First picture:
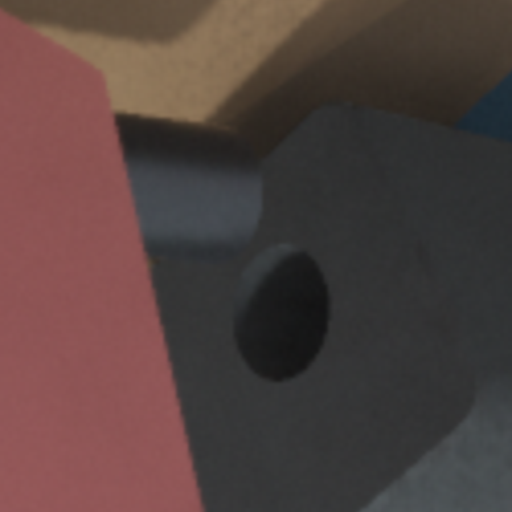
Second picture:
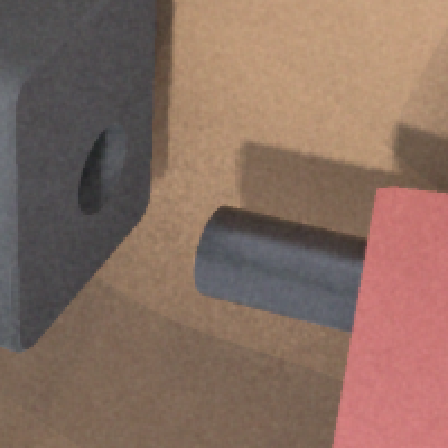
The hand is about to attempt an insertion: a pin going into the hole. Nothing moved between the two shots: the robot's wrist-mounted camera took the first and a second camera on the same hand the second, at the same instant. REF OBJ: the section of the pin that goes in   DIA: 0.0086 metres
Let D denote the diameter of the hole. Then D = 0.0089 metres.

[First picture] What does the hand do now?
Swing the pin's tail end 4° up in the image and 4° towards the camera, pivoting on its tip. Move the pin 6.6 mm down in the image and 3.7 mm away from the camera. Then slide it straight in.
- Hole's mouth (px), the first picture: (280, 312)
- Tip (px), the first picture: (217, 194)
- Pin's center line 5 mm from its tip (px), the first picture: (155, 187)
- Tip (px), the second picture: (215, 250)
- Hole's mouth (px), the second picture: (103, 169)
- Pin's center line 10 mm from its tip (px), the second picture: (312, 274)
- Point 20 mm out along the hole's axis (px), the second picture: (299, 233)
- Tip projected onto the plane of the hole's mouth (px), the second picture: (114, 216)
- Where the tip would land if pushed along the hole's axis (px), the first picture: (335, 219)
